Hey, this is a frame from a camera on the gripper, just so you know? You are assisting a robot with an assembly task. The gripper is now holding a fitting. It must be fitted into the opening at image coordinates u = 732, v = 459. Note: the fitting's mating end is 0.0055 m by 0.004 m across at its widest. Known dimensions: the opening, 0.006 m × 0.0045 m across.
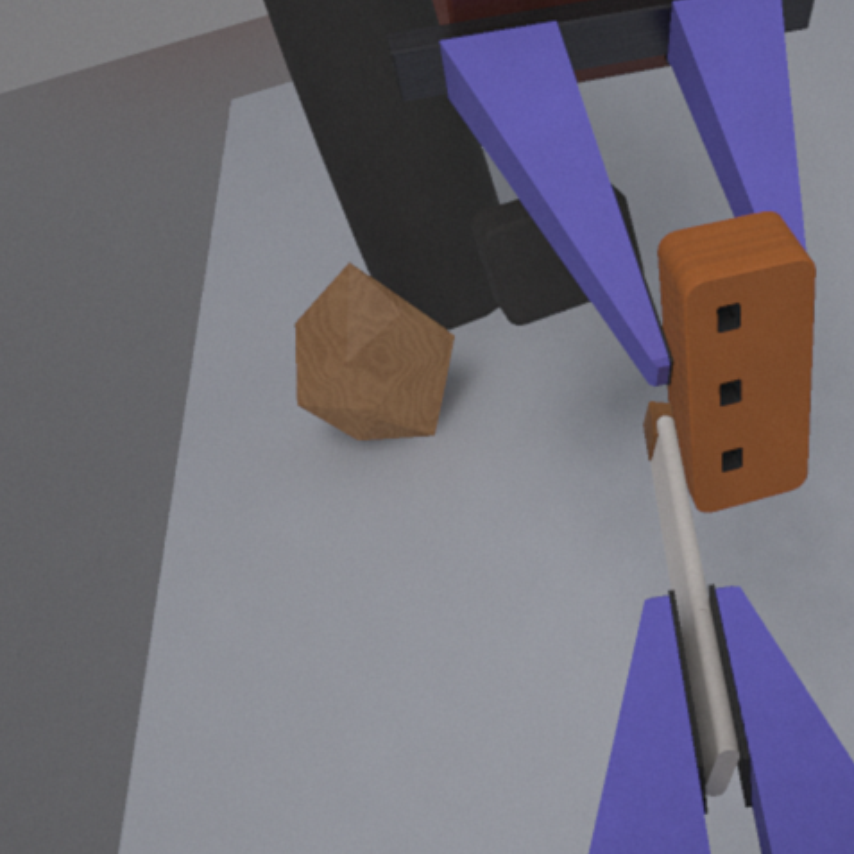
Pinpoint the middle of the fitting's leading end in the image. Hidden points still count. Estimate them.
[656, 414]

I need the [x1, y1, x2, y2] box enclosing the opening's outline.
[721, 446, 743, 473]

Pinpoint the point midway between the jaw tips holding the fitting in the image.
[693, 612]

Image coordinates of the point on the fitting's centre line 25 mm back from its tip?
[675, 514]

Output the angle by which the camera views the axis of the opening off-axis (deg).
48

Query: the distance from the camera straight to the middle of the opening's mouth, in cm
22.1 cm

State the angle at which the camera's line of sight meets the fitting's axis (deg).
38

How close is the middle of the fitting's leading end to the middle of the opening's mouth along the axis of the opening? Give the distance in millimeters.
11.8 mm

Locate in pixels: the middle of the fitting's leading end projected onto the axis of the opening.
[753, 501]

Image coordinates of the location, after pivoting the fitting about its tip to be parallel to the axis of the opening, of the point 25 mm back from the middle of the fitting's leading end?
[703, 518]

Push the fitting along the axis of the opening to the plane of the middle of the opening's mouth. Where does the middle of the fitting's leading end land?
[637, 371]

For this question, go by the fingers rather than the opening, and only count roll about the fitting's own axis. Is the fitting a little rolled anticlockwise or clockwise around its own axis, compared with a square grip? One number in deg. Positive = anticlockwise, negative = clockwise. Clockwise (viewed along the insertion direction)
-17

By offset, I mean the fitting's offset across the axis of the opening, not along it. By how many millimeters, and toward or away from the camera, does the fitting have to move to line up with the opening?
32.0 mm away from the camera.

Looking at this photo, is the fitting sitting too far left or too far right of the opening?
It's sitting too far left.

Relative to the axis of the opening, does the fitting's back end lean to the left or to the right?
Left

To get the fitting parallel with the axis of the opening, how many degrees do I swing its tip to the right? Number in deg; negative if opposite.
-8

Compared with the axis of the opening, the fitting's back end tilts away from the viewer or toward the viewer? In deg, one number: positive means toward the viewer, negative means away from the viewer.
7

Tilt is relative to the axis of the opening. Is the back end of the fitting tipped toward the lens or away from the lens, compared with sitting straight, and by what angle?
Toward the lens, 7°
